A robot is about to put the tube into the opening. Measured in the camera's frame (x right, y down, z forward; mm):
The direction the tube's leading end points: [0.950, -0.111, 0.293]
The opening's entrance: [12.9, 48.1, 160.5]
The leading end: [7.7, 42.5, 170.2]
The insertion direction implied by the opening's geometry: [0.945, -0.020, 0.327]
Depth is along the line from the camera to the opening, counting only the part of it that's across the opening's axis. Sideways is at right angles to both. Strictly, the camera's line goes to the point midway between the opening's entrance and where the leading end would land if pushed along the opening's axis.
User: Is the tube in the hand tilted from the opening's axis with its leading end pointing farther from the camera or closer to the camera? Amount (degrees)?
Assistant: 3° closer

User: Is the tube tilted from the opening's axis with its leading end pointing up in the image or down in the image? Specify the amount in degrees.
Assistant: 4° up

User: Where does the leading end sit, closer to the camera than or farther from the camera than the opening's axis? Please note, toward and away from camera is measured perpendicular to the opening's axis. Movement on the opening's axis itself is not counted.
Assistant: farther

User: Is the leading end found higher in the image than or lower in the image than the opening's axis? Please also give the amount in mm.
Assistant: 8.5 mm higher
